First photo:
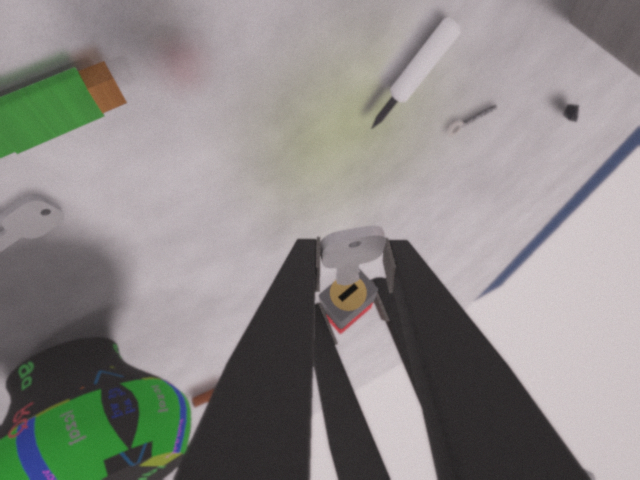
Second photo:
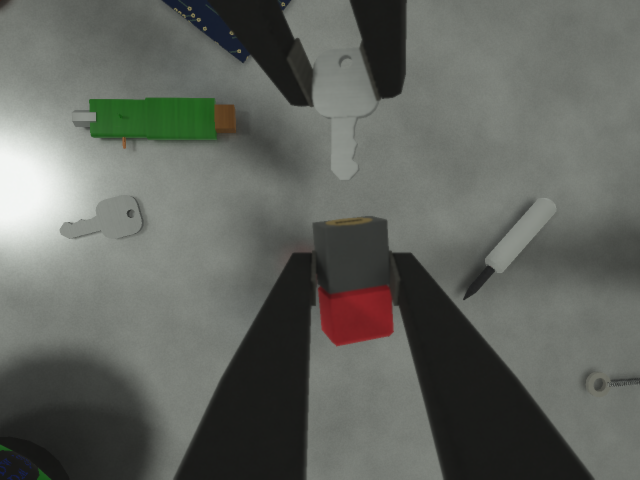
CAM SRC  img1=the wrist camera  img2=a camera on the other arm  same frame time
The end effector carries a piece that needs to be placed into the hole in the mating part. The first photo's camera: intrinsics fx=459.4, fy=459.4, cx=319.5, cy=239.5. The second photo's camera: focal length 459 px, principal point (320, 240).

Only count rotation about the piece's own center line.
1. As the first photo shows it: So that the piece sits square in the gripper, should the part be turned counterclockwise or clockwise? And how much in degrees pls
Clockwise, 12°
